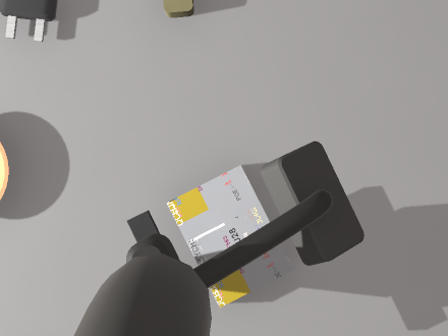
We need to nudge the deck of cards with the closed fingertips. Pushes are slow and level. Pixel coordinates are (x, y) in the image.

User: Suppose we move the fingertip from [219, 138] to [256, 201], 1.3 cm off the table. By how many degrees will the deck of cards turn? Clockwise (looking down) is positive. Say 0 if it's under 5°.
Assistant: 24
